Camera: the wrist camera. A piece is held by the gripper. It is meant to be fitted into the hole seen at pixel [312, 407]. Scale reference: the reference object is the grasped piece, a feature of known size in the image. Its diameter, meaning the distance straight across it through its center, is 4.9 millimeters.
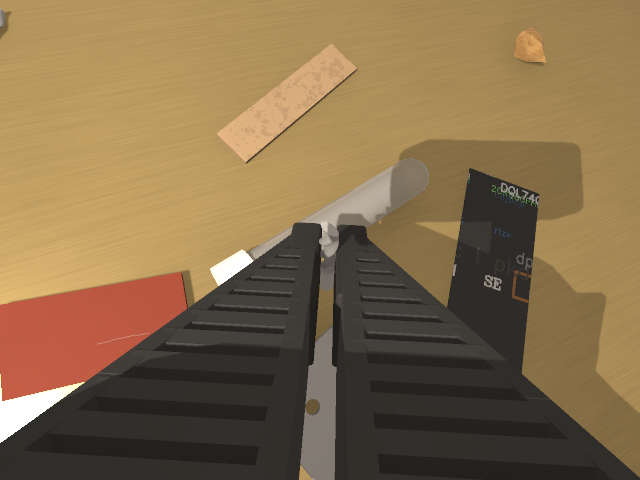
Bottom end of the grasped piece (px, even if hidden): (326, 284)
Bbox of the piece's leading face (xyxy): [321, 279, 331, 289]
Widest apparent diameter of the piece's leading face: 10 px
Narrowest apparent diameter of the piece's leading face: 10 px
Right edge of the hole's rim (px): (320, 406)
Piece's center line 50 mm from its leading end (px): (328, 250)
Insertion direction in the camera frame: [-0.23, 0.25, 0.94]
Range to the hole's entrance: 16.1 cm
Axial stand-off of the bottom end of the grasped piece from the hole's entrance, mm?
Can't tell exactly from nearly end-on: roughly 0 to 16 mm. A side view would settle it.
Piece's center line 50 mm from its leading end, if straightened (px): (373, 257)
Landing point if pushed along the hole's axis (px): (322, 286)
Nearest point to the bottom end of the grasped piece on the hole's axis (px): (316, 409)
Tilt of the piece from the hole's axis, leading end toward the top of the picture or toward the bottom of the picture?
Down
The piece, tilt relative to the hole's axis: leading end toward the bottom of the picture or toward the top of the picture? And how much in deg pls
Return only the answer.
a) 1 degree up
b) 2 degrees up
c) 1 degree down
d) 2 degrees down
d
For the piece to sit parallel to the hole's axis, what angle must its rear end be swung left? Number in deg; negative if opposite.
-14
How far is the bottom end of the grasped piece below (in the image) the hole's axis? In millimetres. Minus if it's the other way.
-43.9
